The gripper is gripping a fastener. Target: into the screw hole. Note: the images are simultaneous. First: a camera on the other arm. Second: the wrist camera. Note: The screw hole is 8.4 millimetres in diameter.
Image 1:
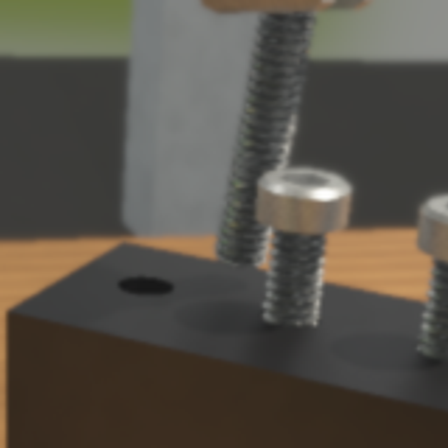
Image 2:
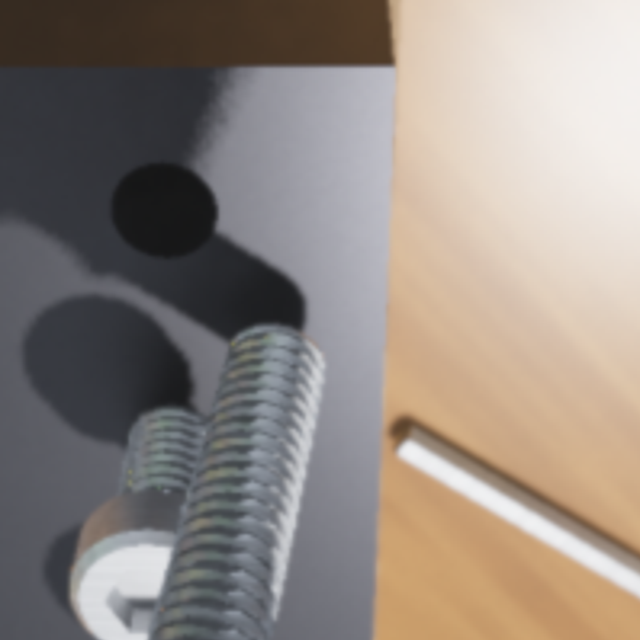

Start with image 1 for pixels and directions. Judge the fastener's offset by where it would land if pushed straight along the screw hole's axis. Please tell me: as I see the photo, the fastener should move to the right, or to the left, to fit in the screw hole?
To the left
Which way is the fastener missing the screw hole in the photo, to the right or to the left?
It's missing it to the right.
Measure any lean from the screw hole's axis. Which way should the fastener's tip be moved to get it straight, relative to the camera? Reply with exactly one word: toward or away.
toward
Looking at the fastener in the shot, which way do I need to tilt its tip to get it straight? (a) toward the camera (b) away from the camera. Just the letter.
a
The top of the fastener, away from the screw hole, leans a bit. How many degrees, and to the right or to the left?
5° to the right
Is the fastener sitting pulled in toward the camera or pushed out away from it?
Pushed out away from the camera, 4.1 mm.
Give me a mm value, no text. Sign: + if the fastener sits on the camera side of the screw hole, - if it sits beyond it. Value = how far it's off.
-4.1
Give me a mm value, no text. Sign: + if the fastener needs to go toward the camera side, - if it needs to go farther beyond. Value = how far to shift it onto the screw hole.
4.1
